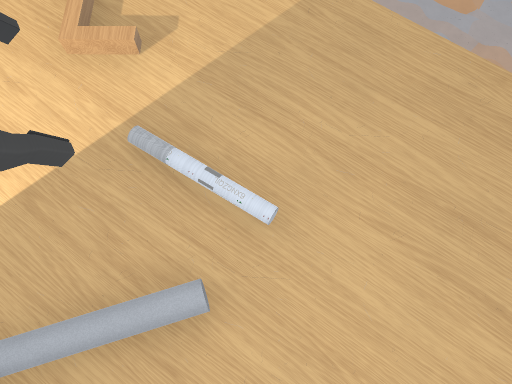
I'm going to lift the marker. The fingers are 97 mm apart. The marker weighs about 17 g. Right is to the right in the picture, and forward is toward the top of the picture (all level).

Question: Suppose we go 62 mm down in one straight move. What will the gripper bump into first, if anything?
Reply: Nothing
